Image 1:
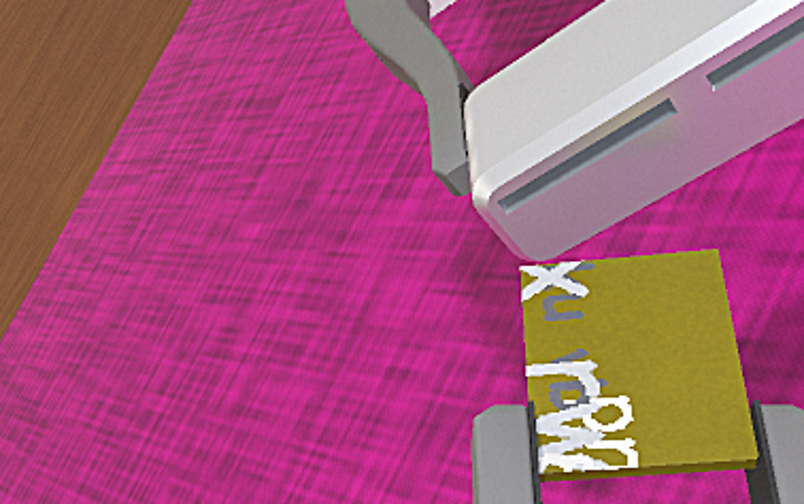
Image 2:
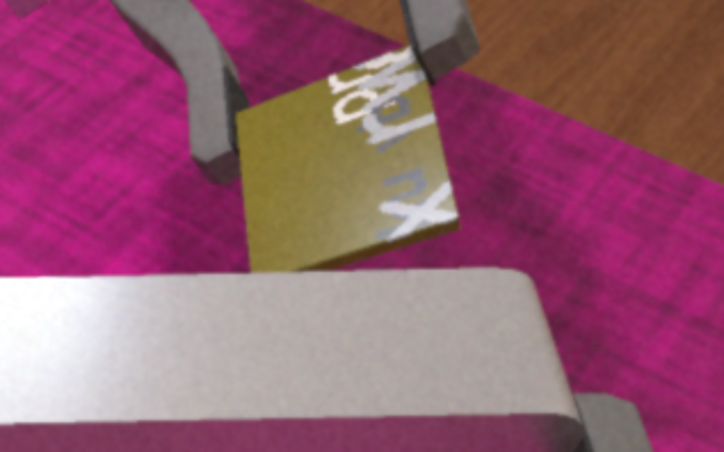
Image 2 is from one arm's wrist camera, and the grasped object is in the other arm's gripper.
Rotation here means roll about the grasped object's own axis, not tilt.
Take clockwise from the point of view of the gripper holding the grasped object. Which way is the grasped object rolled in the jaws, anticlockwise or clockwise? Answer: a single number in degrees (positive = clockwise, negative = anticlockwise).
-8
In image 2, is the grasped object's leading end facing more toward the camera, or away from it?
Toward
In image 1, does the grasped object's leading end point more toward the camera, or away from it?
Away
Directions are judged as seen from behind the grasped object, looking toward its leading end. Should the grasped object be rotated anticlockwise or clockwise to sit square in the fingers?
Clockwise
